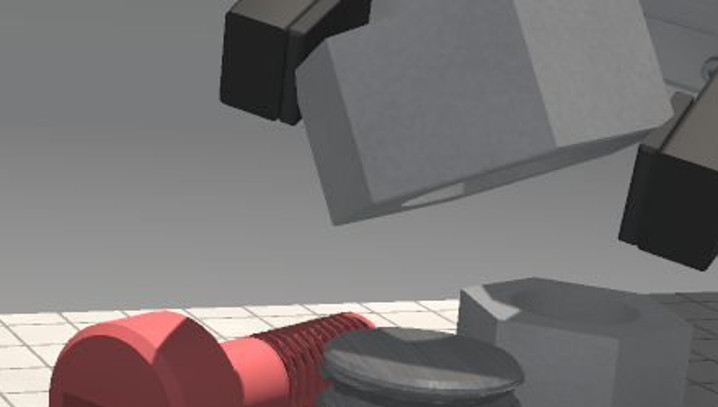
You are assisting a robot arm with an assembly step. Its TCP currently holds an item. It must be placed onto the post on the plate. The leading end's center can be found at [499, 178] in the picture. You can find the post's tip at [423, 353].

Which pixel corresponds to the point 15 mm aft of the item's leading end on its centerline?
[465, 62]

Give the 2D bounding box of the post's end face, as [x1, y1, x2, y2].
[330, 327, 517, 382]

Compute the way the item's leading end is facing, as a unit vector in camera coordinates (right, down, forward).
[0.26, 0.96, -0.13]

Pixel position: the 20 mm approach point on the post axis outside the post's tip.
[440, 185]

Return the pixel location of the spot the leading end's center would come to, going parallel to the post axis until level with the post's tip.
[484, 319]

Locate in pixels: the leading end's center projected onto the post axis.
[438, 201]

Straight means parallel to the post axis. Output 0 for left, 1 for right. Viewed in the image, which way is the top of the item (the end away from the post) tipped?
0

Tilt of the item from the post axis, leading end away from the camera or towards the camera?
Towards

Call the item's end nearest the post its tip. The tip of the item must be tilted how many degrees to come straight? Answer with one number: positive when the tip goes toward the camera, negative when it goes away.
-14°

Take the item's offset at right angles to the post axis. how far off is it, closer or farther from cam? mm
farther, 18.9 mm

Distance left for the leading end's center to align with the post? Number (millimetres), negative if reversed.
6.8

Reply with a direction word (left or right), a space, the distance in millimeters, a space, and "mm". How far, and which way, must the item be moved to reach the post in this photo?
left 6.8 mm

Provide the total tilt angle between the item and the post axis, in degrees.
26
